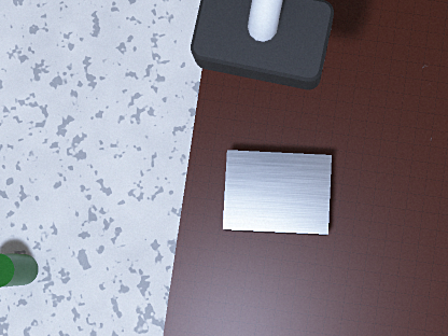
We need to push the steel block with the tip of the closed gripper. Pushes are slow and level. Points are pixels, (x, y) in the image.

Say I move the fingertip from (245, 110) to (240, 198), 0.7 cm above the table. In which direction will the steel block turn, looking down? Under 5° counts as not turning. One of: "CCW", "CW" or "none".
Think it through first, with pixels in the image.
In the image, it goes mostly down.
The center of mass is at (277, 193).
The push's line passes left of the center of mass.
Pushing down, left of the center of mass, turns it counterclockwise.
Answer: CCW
